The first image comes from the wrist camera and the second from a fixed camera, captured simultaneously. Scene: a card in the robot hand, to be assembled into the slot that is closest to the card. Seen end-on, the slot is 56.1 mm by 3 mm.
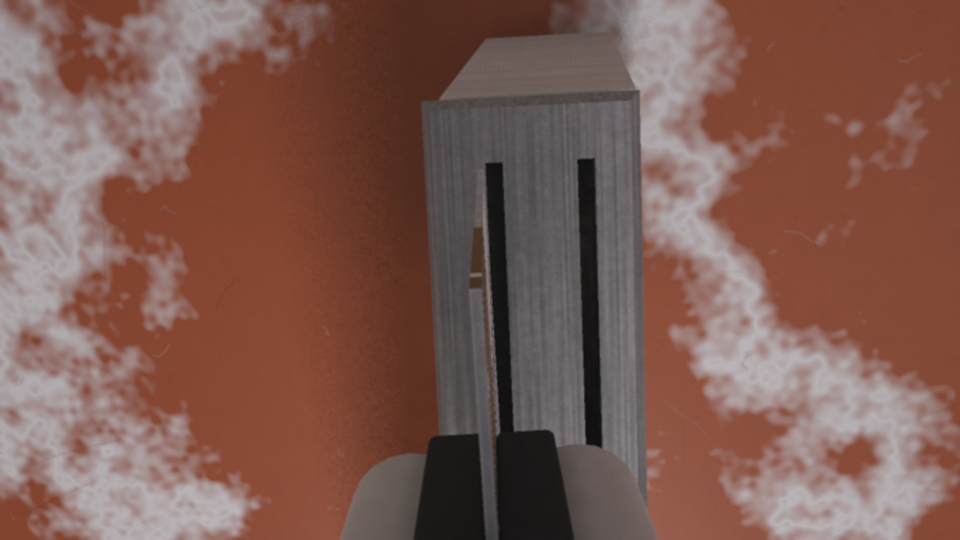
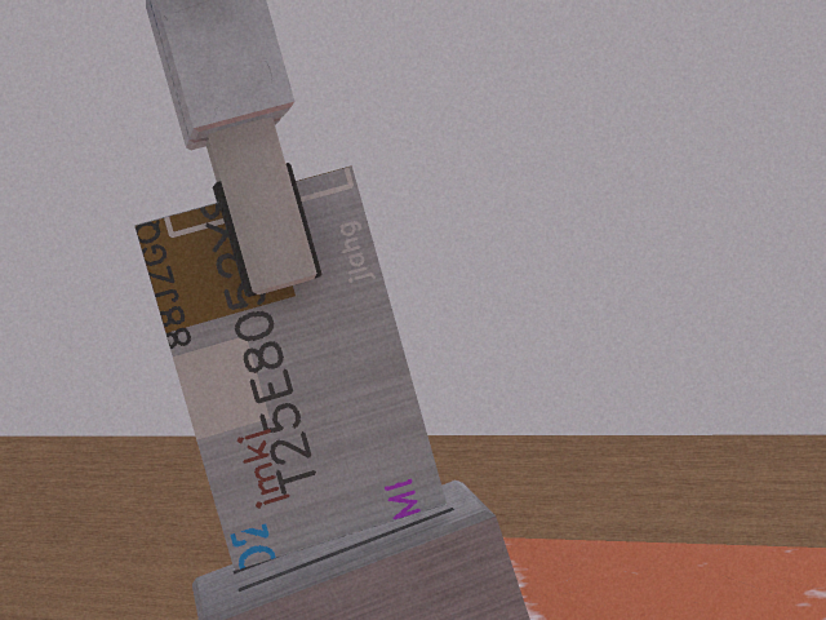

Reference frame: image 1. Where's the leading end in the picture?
[490, 324]
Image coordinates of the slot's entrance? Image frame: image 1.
[500, 322]
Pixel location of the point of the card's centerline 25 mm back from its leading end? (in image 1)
[491, 371]
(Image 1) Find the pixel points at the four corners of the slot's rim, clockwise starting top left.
[485, 162], [502, 162], [515, 473], [499, 473]
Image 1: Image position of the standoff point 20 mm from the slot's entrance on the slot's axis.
[490, 349]
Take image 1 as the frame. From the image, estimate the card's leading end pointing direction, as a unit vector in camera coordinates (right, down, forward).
[0.01, -0.21, 0.98]
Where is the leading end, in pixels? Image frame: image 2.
[341, 536]
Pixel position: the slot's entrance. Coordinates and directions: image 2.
[347, 549]
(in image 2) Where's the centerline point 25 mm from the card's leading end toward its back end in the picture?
[313, 438]
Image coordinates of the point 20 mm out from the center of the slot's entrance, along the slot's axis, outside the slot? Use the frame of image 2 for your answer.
[320, 473]
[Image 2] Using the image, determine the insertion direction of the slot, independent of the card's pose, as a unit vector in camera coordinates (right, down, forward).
[0.31, 0.94, 0.16]
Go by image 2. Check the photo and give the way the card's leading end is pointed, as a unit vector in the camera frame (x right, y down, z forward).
[0.27, 0.96, 0.06]
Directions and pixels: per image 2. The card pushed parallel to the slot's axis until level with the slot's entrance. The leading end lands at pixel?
[346, 551]
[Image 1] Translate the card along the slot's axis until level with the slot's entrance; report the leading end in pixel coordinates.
[492, 320]
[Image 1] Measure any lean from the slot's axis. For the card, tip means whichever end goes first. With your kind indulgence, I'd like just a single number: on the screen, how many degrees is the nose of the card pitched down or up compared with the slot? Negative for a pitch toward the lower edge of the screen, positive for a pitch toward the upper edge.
+3°
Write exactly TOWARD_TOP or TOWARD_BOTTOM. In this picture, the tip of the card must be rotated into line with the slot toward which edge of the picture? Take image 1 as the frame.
TOWARD_BOTTOM
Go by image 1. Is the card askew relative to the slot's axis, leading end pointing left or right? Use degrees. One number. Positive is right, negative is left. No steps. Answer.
-6
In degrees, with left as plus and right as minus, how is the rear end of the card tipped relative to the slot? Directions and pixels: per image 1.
-6°
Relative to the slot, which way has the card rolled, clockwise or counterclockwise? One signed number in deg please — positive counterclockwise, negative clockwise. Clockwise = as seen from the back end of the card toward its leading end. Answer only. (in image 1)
1
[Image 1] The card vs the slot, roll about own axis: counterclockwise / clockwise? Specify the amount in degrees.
1 degree counterclockwise
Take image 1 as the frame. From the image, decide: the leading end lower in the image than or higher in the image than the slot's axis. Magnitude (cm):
0.03 cm higher
